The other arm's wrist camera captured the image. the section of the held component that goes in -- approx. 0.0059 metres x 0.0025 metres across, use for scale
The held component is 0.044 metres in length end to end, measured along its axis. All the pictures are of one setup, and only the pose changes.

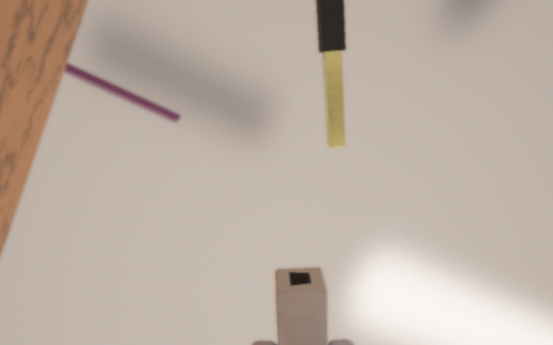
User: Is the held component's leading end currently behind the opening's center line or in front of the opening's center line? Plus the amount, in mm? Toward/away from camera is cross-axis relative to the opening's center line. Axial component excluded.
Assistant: behind, 5.1 mm

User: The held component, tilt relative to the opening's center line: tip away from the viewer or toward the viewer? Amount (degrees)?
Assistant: away, 2°

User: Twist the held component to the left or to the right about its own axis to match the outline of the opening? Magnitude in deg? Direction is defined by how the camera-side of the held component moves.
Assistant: 0°
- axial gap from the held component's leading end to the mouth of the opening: 21.3 mm

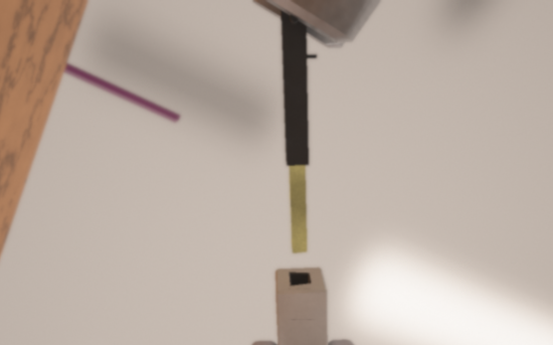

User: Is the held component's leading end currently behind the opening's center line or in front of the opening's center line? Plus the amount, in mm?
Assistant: 0.0 mm

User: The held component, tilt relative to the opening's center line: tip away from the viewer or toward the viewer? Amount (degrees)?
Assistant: 0°

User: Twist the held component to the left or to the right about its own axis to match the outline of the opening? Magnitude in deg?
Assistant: 0°
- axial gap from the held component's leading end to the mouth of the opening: 5.3 mm

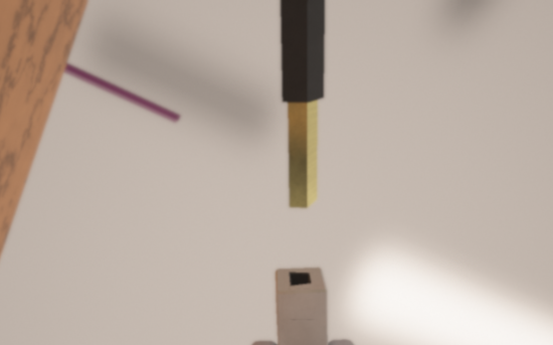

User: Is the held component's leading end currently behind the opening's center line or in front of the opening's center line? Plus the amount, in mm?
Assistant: in front, 9.2 mm

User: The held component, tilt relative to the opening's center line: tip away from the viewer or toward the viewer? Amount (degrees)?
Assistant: away, 3°

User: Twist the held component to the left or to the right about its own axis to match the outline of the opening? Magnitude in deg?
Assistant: right, 21°
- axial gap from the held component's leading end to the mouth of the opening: 14.7 mm

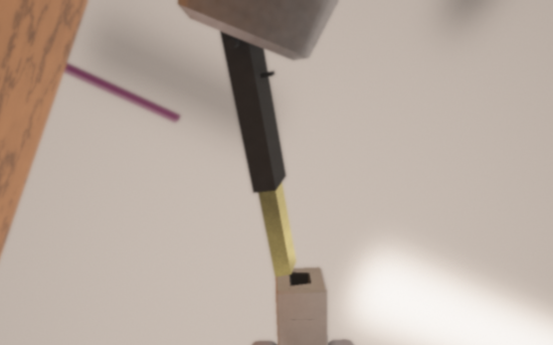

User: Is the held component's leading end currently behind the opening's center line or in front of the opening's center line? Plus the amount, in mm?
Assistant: in front, 3.7 mm

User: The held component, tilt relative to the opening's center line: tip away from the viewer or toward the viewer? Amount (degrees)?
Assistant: away, 5°

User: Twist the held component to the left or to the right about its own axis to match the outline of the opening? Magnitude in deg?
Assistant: right, 13°
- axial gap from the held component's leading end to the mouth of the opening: 3.0 mm

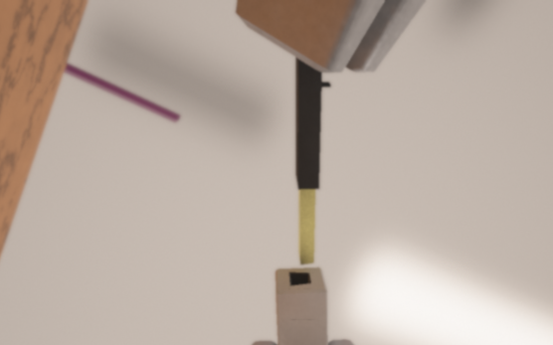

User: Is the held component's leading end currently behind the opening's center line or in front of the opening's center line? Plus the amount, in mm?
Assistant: behind, 5.9 mm

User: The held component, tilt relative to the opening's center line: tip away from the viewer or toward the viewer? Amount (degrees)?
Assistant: away, 9°

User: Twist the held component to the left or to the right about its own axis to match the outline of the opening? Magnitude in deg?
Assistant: left, 1°
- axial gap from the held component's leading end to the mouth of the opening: 1.8 mm

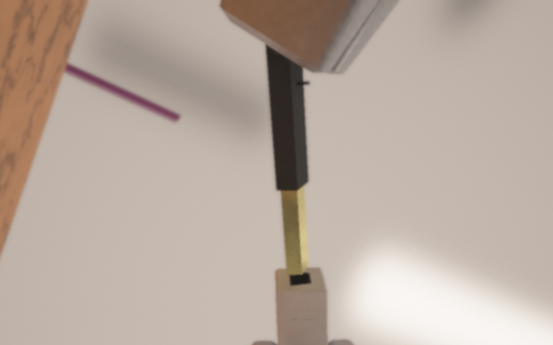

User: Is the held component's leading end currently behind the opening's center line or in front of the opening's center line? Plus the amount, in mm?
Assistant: 0.0 mm

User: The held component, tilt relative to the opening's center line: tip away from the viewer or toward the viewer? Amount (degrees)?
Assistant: 0°

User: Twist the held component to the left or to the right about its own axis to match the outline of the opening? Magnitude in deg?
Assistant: right, 16°
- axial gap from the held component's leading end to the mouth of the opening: 1.6 mm

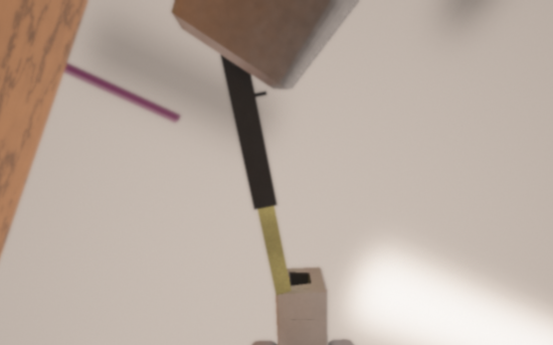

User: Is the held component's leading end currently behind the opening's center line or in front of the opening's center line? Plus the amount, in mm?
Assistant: in front, 5.3 mm

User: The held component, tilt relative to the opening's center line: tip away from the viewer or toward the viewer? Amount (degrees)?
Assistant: 0°

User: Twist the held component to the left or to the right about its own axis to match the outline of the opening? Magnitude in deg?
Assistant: left, 2°
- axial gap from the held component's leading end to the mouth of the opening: 0.3 mm

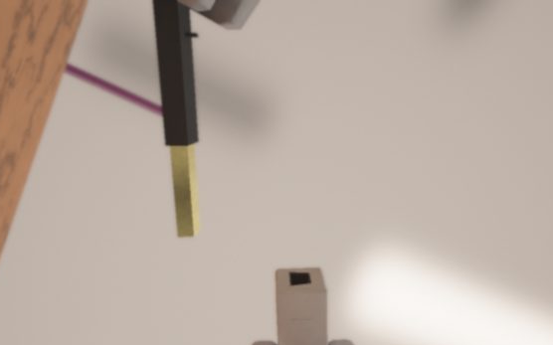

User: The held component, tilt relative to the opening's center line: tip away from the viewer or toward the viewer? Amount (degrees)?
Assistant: toward, 1°

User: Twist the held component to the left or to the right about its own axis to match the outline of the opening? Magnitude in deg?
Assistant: right, 4°
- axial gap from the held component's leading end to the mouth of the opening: 8.7 mm
